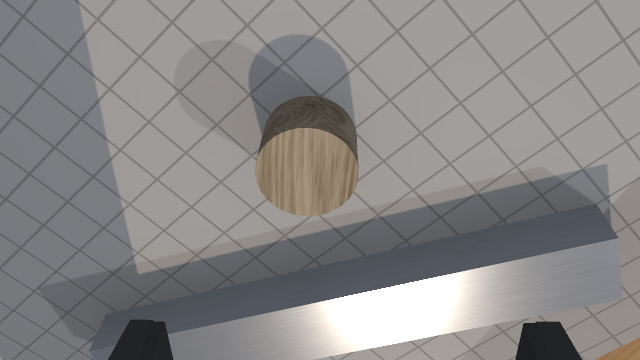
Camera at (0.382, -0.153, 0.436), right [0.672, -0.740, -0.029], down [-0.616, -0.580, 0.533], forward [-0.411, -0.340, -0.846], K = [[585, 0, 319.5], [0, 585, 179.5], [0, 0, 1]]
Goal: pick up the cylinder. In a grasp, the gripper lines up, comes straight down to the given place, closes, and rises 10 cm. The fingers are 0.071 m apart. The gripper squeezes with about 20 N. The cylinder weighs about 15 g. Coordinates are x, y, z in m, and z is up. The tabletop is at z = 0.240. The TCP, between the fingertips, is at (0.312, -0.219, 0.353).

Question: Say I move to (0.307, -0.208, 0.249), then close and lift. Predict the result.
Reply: It's held firmly, and lifts cleanly.

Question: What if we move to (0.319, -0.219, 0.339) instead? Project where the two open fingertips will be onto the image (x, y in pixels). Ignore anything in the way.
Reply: (205, 292) and (524, 292)
